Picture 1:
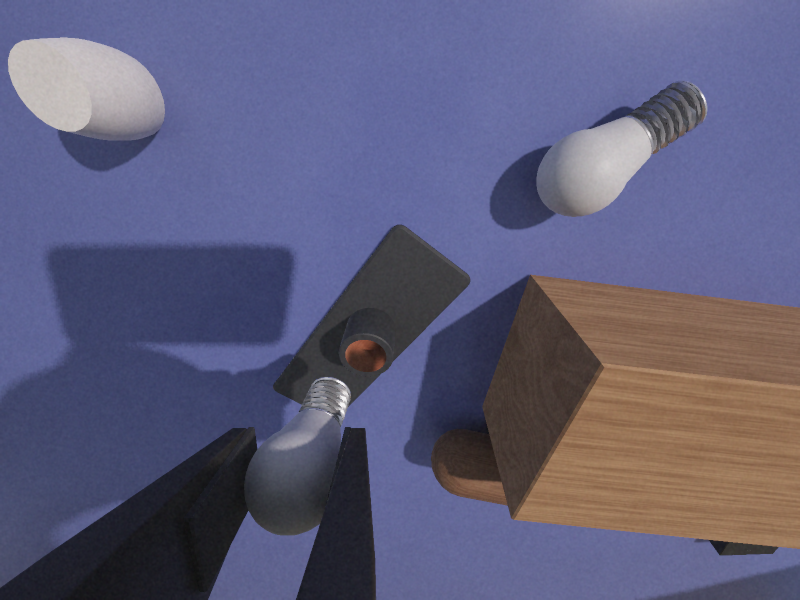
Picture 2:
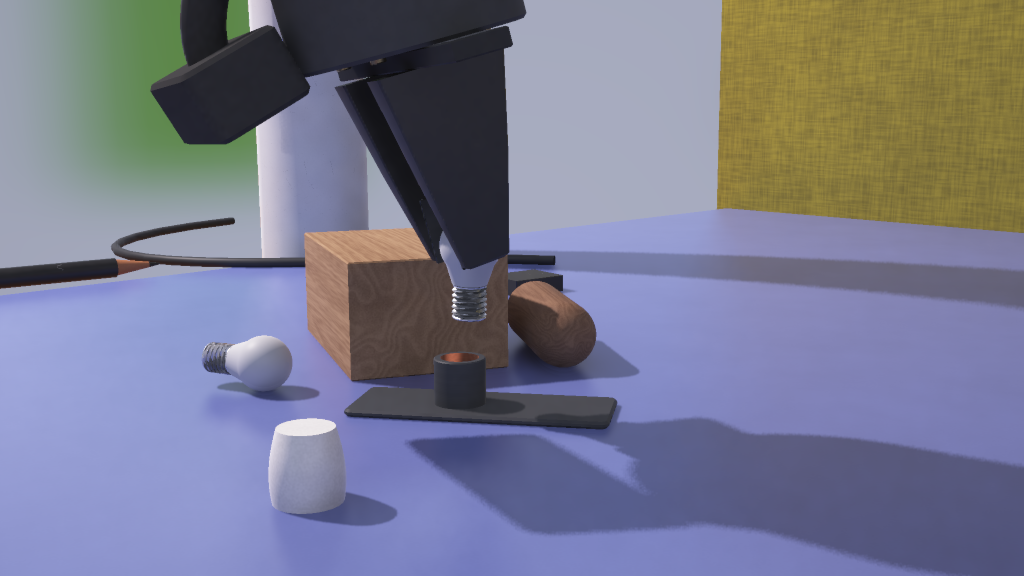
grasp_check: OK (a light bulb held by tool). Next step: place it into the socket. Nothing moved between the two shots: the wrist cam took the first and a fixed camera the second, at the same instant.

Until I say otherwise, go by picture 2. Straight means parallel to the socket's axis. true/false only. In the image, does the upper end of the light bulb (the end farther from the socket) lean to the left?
false
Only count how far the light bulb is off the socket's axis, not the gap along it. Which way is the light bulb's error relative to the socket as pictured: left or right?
Right
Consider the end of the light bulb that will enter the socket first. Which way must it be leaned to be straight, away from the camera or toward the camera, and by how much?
Toward the camera, 4°
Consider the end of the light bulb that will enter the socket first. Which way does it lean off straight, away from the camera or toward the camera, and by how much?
Away from the camera, 4°
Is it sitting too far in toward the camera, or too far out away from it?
Too far in toward the camera
